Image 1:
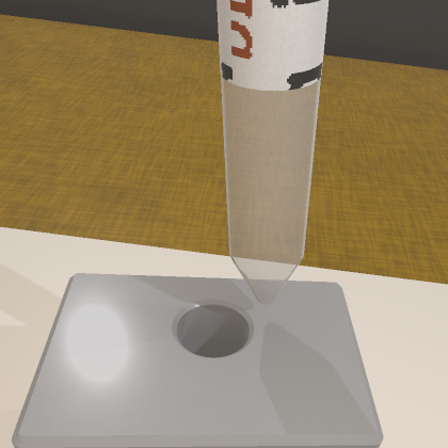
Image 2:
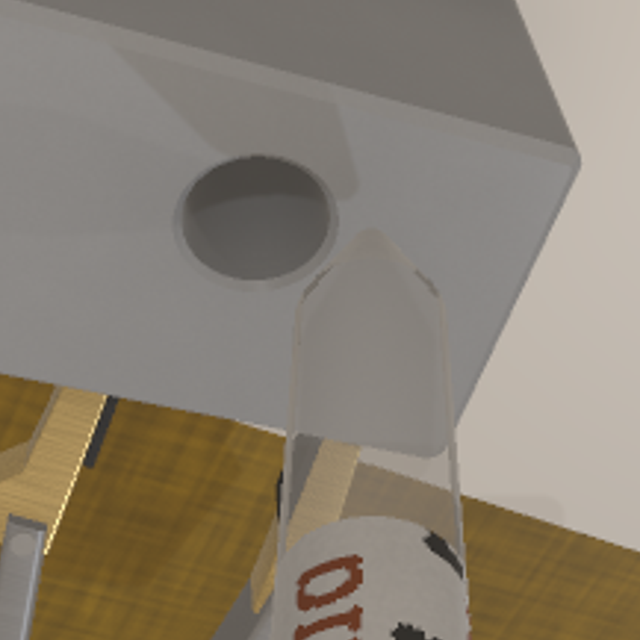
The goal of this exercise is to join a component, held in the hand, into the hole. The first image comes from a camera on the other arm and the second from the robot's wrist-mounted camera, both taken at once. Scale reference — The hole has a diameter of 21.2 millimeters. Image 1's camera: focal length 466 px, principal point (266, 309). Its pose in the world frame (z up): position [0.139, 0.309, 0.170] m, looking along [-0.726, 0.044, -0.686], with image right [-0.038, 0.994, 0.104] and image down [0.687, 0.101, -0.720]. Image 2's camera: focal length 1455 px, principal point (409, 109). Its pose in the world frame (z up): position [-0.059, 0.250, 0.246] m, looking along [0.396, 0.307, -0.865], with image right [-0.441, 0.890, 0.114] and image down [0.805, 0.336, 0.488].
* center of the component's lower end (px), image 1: (265, 298)
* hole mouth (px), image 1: (213, 326)
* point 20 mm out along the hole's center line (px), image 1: (215, 273)
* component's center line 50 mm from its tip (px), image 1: (269, 131)
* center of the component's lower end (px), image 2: (371, 243)
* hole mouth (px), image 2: (256, 224)
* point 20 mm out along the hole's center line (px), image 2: (259, 310)
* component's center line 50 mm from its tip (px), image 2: (370, 502)
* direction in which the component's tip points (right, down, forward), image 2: [-0.02, -0.49, 0.87]
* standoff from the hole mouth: 6.6 mm
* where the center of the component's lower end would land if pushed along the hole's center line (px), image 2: (366, 217)
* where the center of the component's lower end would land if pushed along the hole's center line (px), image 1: (263, 314)

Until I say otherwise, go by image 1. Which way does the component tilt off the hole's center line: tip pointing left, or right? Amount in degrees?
right, 5°

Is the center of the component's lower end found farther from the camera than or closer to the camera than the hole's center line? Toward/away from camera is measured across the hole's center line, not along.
farther

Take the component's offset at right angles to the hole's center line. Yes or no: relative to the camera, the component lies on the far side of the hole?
Yes

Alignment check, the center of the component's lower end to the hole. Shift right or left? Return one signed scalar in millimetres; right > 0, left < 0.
-14.2

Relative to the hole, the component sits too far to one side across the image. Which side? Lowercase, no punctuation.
right

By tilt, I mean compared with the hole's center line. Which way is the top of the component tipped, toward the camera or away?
toward

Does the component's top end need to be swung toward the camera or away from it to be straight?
The top end needs to be swung away from the camera.

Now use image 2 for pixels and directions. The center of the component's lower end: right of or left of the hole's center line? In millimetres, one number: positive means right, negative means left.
15.8
